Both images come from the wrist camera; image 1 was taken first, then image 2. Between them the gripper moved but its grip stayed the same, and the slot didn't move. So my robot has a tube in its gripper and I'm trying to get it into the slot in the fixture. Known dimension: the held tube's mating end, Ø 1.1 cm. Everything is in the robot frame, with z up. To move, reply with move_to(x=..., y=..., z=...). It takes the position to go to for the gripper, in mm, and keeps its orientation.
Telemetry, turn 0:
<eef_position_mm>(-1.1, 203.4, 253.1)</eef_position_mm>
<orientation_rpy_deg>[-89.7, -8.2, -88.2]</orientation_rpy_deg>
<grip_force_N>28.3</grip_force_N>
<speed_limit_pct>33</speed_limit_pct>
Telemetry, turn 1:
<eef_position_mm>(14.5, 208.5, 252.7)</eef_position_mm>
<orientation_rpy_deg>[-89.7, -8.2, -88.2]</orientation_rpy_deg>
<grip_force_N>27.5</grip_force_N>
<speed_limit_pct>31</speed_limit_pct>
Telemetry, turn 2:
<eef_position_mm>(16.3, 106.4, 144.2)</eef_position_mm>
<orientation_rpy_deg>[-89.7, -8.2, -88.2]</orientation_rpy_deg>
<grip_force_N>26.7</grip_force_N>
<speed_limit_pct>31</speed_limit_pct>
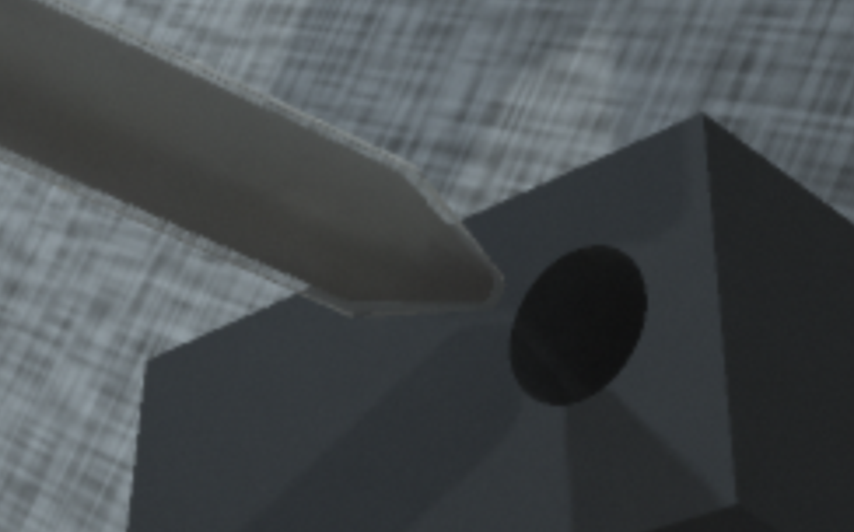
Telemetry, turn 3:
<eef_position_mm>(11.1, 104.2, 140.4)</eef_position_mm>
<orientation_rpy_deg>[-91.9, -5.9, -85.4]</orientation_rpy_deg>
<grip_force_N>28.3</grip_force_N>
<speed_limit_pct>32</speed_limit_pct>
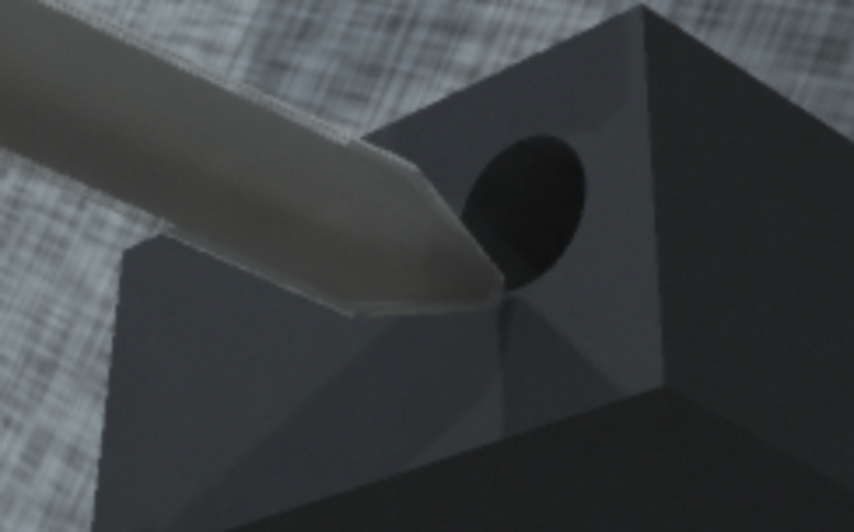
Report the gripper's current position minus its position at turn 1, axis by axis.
(-3.4, -104.3, -112.3)
